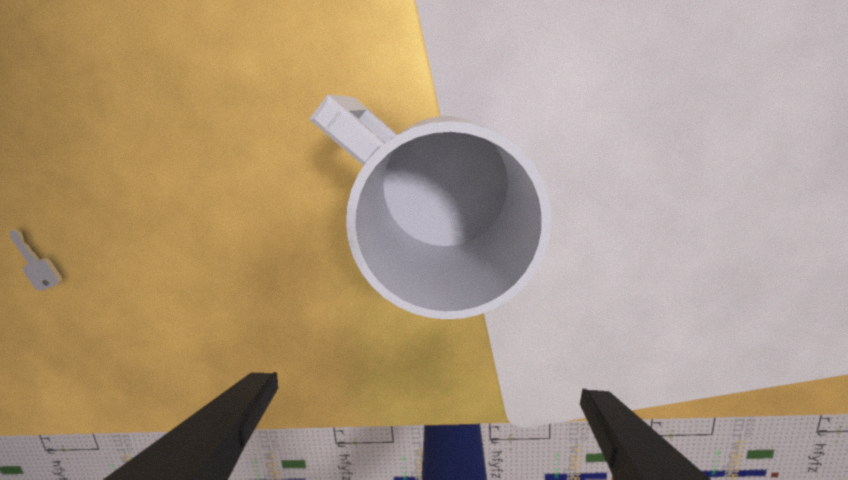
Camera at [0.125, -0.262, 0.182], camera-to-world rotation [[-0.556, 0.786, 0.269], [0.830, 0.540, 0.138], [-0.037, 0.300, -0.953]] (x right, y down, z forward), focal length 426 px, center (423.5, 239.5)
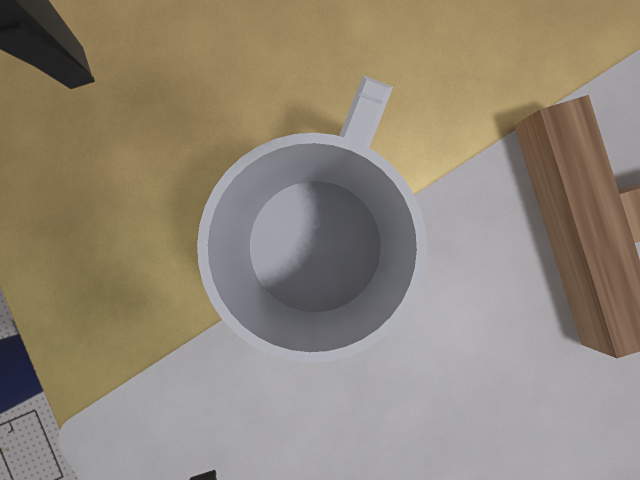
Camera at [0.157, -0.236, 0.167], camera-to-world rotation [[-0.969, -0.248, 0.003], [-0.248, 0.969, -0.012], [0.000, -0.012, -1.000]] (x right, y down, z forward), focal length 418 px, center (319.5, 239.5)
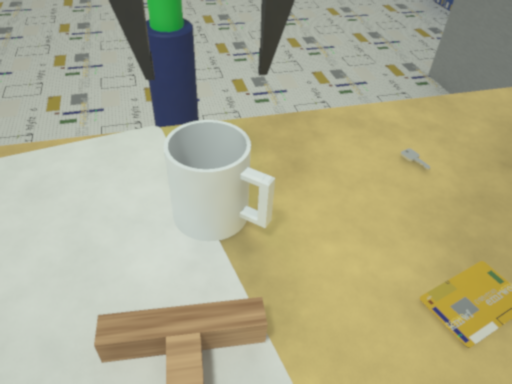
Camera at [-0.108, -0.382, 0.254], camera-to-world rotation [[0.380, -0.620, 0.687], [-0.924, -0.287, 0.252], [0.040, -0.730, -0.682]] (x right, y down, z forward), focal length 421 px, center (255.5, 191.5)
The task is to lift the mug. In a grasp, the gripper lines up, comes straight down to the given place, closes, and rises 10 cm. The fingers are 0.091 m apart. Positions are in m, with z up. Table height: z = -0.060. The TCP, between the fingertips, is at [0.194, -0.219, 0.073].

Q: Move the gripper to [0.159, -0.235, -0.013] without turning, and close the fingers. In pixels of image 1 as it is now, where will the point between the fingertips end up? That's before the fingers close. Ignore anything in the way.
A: [446, 203]

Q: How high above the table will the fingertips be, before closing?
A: 0.047 m

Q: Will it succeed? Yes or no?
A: Yes
